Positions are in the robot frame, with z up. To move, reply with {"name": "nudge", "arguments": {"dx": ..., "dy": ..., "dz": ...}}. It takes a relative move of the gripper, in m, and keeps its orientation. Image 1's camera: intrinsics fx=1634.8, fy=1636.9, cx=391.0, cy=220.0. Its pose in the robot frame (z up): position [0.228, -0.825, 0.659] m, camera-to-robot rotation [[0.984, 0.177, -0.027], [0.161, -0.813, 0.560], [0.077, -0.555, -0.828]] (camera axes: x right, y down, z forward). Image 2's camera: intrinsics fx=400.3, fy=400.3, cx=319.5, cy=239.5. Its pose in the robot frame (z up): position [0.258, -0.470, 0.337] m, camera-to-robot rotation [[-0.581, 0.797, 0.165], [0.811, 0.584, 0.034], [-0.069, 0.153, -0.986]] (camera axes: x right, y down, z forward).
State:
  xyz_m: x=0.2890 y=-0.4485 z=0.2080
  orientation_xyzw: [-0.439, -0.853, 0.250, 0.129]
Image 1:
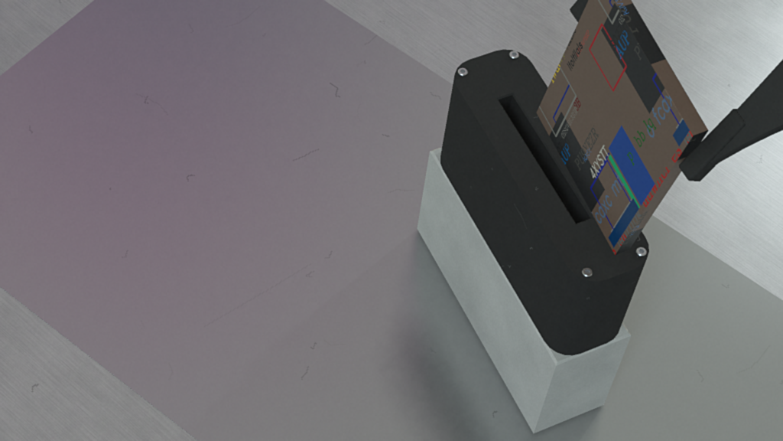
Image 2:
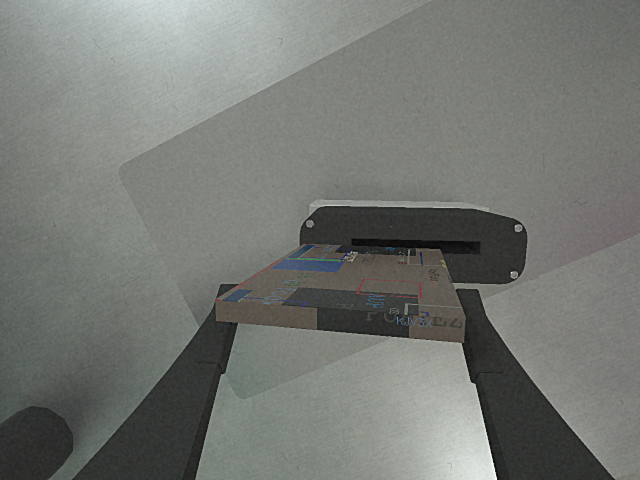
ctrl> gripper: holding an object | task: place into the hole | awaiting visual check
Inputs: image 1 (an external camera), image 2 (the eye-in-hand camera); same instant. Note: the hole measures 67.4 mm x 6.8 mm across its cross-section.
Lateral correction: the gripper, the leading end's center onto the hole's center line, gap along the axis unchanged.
{"name": "nudge", "arguments": {"dx": -0.0151, "dy": 0.0200, "dz": 0.0000}}
